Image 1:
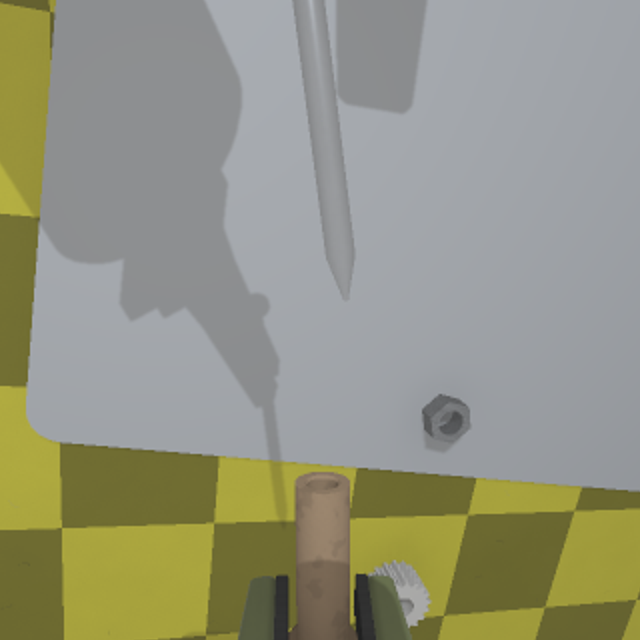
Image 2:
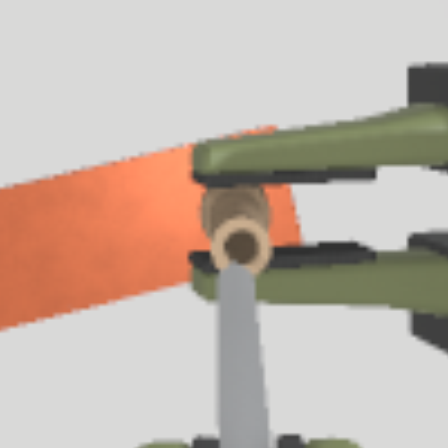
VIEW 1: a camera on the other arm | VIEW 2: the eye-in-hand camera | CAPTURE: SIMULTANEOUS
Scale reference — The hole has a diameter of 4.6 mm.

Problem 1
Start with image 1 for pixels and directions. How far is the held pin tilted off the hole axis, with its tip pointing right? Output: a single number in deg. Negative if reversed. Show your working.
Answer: Tip at (346, 300)
30 mm back along its center line: (317, 75)
If it were straight, that would be at (347, 72)
The difference has a component of 29.4 px left
At about 7.59 px/mm, that's 29.4 / 7.59 = 3.9 mm
Its tail end leans asin(3.9 / 30) = 7° that way, so its tip points right
So: 7
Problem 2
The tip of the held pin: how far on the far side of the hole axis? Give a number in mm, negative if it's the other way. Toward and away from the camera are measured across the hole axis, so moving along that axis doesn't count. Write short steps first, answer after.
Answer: Tip at (346, 300), hole at (322, 482)
Gap along the axis ≈ 26.4 mm
Pushed straight in, it lands at (345, 477)
Its miss has a component of 5.0 px away from the camera
Scale that way ≈ 2.69 px/mm
Offset = 5.0 / 2.69 = 1.9 mm
So: 1.9
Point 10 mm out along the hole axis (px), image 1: (322, 416)
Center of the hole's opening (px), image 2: (241, 248)
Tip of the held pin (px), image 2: (234, 264)
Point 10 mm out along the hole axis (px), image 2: (243, 264)
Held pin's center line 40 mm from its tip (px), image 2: (244, 435)
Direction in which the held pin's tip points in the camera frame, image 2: [-0.02, -0.08, 1.00]
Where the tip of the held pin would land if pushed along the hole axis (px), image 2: (228, 222)
